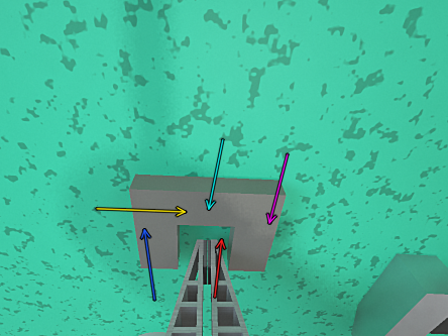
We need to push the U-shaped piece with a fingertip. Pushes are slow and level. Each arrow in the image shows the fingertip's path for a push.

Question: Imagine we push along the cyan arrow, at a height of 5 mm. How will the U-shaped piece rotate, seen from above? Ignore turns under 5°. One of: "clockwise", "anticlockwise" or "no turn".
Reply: no turn
